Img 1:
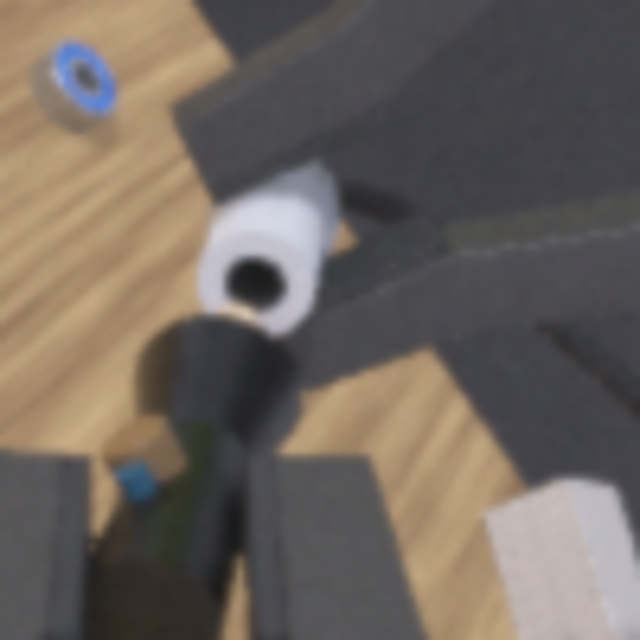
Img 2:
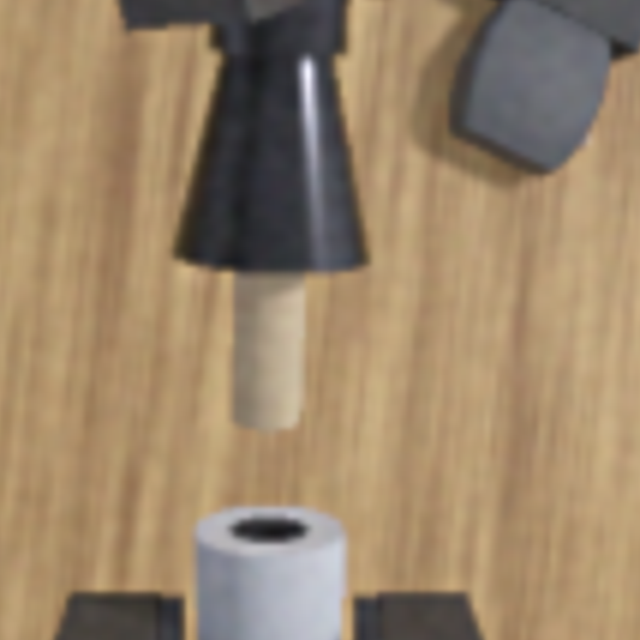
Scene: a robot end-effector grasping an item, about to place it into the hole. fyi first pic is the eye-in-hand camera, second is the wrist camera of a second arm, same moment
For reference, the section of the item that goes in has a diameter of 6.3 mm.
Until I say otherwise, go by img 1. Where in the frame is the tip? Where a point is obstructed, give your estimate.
(236, 330)

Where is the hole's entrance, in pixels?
(255, 284)

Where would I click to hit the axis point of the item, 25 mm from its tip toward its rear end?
(202, 441)

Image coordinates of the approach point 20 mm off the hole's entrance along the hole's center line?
(233, 368)

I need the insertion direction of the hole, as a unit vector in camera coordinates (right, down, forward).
[0.17, -0.41, 0.89]

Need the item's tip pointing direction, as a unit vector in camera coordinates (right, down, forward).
[0.18, -0.38, 0.91]

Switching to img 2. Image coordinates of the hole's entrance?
(269, 529)

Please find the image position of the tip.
(264, 421)

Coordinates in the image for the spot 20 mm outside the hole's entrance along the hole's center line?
(269, 309)

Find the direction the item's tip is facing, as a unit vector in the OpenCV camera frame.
[-0.04, 0.96, 0.26]

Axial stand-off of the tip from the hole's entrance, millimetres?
9.7 mm

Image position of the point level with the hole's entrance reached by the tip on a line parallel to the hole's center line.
(264, 524)

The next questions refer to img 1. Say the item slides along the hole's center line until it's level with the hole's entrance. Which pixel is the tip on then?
(246, 291)

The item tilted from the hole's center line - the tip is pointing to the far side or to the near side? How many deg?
1.9° to the far side

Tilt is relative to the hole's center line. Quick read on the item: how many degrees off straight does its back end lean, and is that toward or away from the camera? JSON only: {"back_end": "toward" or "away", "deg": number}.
{"back_end": "toward", "deg": 1.9}

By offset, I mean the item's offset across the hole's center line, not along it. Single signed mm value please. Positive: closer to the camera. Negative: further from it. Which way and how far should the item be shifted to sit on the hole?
1.1
